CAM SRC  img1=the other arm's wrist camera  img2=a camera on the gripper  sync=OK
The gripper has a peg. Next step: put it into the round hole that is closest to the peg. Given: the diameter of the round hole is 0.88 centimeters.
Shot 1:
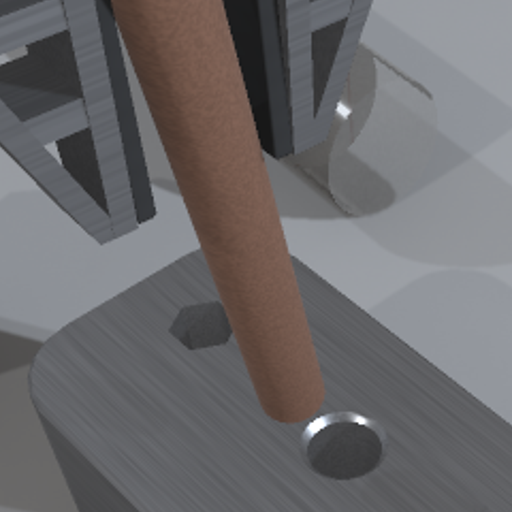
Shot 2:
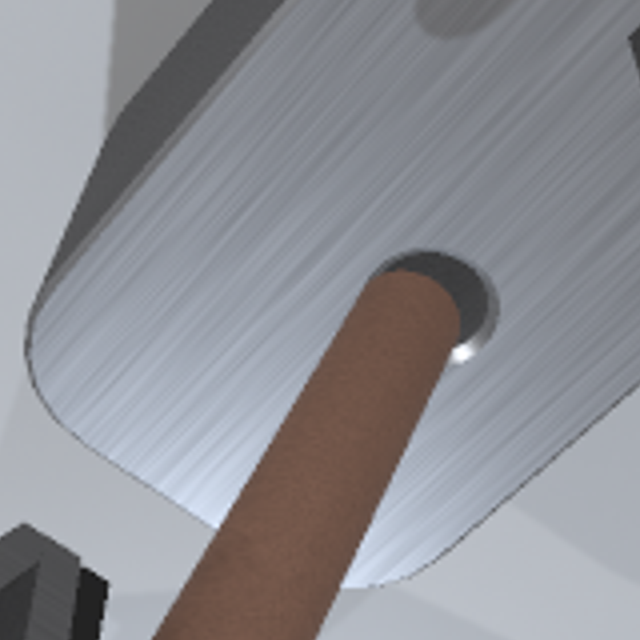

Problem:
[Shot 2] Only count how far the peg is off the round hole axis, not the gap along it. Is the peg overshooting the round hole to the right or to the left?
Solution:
left
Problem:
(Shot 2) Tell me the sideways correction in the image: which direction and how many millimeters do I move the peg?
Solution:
Right, 1.5 mm
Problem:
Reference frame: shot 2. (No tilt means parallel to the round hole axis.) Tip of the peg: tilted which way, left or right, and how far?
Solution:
14° to the right
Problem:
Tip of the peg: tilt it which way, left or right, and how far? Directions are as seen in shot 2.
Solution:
14° to the left
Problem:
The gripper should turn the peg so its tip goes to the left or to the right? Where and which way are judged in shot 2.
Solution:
So the tip goes to the left.
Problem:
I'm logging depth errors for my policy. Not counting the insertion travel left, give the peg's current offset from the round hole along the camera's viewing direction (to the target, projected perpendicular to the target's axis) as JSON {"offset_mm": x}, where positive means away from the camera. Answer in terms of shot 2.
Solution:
{"offset_mm": -4.9}
